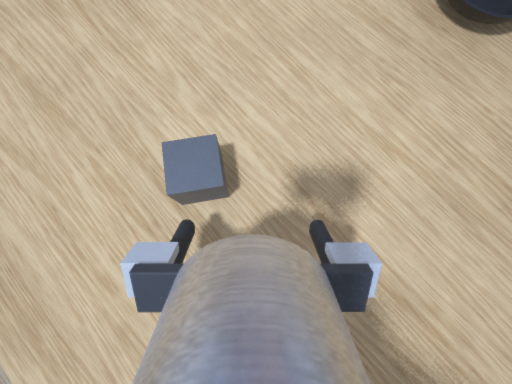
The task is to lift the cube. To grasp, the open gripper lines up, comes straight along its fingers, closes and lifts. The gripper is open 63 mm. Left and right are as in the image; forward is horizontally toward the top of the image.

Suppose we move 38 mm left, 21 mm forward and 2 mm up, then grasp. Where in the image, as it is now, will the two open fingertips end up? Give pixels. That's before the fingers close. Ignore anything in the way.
(129, 188) and (241, 189)

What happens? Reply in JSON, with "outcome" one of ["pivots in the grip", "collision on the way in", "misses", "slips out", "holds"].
{"outcome": "misses"}

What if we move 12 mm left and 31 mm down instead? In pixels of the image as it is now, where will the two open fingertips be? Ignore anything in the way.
(187, 231) and (281, 231)
